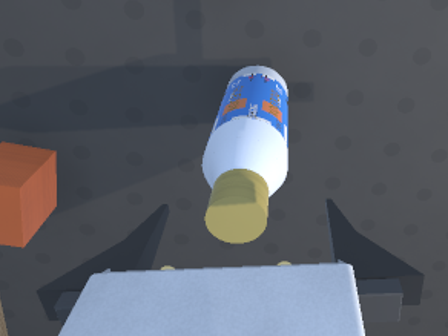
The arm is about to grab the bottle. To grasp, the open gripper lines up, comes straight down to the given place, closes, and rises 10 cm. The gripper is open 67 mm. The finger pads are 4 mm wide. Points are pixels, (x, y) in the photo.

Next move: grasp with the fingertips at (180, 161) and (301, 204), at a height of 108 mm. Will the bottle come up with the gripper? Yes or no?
Yes
